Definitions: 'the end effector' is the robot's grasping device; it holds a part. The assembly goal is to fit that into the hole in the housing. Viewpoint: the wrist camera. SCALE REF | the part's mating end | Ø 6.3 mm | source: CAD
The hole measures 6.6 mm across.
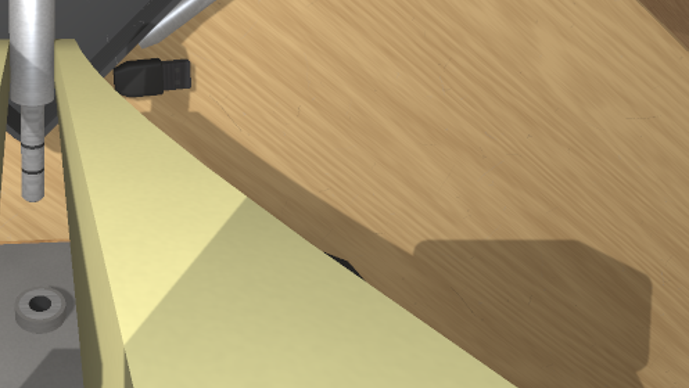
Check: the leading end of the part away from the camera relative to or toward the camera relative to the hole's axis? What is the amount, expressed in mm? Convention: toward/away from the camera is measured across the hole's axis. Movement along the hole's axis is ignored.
Away, 3.0 mm
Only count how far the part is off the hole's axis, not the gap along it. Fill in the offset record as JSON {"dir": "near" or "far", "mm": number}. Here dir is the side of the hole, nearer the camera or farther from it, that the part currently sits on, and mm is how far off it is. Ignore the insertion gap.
{"dir": "far", "mm": 3.0}
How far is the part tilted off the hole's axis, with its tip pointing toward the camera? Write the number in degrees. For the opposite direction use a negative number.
-1.4
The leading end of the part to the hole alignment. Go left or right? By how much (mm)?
Right, 0.8 mm
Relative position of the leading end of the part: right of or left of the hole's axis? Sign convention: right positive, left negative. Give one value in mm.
-0.8
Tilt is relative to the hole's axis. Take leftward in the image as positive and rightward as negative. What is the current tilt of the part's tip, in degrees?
1.8°
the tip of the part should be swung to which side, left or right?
right
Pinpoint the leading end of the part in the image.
[33, 198]
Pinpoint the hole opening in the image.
[40, 303]
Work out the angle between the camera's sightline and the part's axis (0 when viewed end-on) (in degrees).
58.8 degrees
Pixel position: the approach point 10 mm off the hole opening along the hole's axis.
[38, 273]
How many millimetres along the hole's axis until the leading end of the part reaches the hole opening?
31.9 mm
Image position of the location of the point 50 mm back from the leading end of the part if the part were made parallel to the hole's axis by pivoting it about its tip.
[25, 23]
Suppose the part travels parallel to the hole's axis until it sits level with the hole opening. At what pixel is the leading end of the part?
[37, 296]
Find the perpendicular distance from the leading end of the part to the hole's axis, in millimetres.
3.1 mm
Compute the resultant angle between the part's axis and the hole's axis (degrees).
2.3 degrees
